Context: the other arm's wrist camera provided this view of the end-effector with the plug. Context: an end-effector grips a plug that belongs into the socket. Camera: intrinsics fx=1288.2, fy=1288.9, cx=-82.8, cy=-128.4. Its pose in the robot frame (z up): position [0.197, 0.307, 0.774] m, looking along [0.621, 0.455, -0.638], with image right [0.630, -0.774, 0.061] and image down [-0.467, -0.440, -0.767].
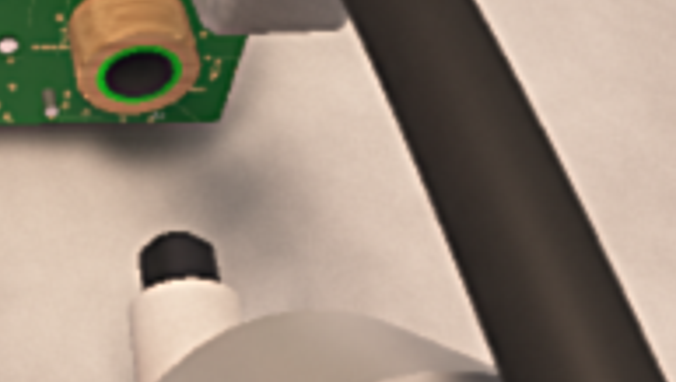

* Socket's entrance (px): (139, 74)
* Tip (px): (174, 245)
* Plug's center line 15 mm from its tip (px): (185, 314)
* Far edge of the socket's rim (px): (144, 96)
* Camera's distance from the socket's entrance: 29.6 cm
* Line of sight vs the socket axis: 50°
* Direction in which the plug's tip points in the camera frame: [0.01, -0.66, 0.75]
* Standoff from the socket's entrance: 42 mm
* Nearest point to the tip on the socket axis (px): (179, 234)
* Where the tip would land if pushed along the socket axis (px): (135, 85)
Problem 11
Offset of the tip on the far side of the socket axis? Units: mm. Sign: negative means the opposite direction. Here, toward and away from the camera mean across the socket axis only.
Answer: 4
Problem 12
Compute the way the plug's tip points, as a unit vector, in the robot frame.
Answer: [0.78, 0.62, 0.03]
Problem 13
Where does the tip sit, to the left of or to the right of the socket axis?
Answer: Left
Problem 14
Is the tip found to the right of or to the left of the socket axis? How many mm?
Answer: 1 mm left
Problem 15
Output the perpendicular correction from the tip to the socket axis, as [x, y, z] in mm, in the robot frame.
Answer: [0.2, -0.2, 3.8]
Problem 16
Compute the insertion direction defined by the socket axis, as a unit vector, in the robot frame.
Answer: [0.74, 0.68, 0.00]
